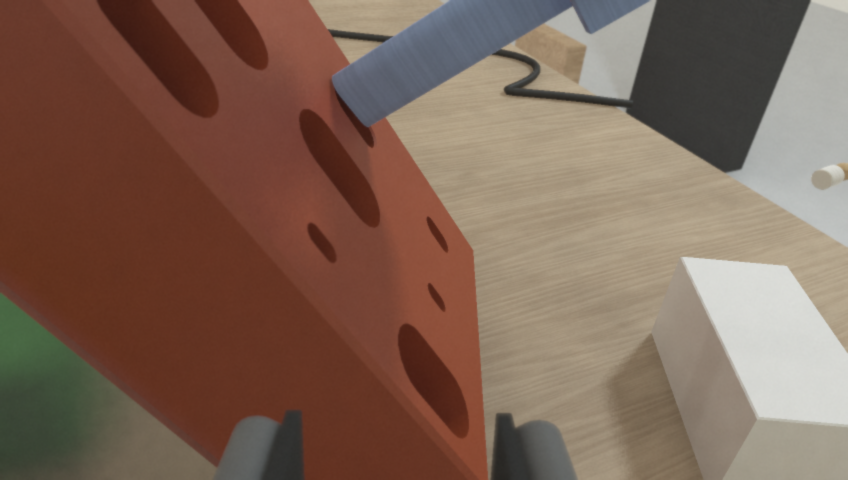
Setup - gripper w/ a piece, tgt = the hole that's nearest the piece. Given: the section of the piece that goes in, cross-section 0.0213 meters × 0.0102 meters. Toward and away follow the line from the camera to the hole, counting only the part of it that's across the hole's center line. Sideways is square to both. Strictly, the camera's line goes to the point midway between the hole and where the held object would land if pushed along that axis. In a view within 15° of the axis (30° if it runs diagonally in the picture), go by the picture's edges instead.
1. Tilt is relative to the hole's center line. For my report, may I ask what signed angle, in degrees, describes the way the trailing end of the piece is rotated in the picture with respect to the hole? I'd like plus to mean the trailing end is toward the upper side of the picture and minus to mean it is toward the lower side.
+2°
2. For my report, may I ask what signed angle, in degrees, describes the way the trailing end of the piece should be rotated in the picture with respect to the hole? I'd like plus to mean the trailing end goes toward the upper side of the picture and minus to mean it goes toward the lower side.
-2°
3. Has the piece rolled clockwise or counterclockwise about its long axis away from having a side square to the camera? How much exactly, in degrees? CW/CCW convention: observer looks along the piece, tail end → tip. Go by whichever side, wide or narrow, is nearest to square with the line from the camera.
counterclockwise, 21°
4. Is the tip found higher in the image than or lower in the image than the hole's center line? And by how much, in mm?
higher, 5.3 mm
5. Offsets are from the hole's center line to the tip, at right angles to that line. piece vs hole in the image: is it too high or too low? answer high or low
high
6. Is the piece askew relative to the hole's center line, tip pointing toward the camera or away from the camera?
away
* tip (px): (351,101)
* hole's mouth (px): (356,117)
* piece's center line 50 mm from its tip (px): (481,21)
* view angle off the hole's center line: 72°
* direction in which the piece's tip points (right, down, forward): [-0.84, 0.42, 0.35]
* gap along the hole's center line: 1.7 mm
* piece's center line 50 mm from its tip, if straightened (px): (484,26)
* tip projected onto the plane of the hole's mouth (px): (347,103)
